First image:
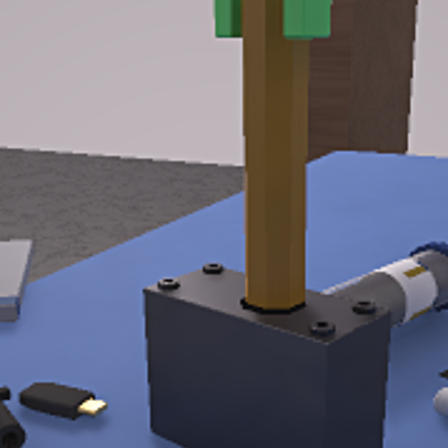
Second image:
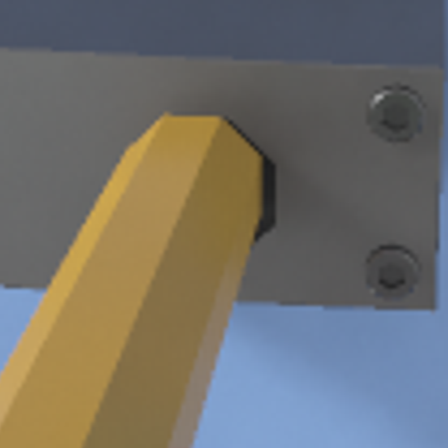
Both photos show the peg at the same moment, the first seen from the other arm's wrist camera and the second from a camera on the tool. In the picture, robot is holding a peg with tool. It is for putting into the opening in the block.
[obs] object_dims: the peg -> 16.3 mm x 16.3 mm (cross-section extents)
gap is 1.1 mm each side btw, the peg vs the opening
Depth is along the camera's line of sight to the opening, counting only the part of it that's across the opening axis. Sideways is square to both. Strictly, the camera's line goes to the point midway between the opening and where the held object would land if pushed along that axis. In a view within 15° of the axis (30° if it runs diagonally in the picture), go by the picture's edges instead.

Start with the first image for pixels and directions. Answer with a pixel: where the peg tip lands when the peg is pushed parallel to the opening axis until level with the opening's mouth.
(274, 301)

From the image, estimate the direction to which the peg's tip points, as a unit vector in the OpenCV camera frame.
[0.02, 0.93, 0.37]

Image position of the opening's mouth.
(272, 303)

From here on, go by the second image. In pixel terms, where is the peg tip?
(193, 181)

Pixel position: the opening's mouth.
(199, 191)

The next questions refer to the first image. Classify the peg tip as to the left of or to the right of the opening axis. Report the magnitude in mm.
Right, 0.5 mm

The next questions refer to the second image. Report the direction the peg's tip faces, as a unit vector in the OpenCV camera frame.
[-0.04, -0.21, 0.98]

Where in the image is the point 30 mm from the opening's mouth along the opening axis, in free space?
(157, 290)

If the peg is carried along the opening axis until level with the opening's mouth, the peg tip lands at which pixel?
(194, 178)

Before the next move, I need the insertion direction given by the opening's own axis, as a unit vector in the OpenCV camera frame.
[-0.03, -0.20, 0.98]

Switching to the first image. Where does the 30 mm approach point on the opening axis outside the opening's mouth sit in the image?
(273, 198)

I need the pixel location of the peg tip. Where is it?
(274, 298)

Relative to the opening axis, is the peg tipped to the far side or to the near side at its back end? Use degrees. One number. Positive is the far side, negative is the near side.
-1

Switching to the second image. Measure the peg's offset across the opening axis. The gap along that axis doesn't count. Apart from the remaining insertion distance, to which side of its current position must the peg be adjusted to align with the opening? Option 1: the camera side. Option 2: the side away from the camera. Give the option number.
2
